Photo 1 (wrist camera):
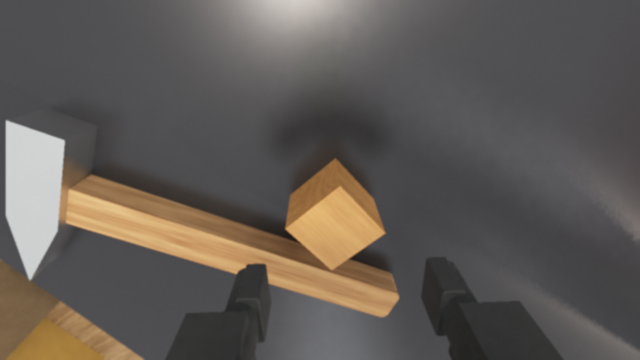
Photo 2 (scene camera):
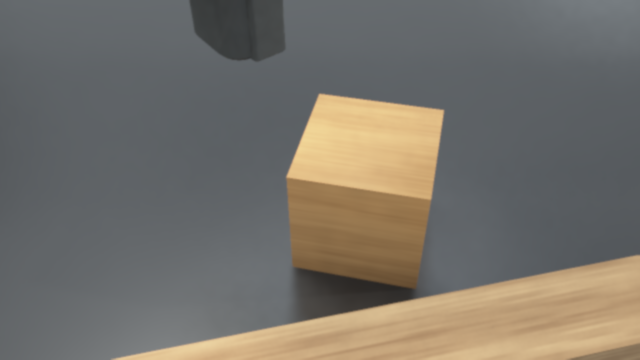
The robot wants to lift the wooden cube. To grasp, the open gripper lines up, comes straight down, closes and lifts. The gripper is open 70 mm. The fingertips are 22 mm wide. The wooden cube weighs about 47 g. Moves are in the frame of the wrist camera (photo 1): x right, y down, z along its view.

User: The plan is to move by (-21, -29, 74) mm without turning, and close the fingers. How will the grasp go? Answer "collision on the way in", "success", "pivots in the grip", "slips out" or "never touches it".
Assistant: collision on the way in

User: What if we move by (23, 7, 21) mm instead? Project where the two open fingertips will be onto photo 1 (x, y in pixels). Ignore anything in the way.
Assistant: (319, 283) and (454, 278)

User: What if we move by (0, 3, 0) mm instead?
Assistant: (269, 290) and (423, 284)
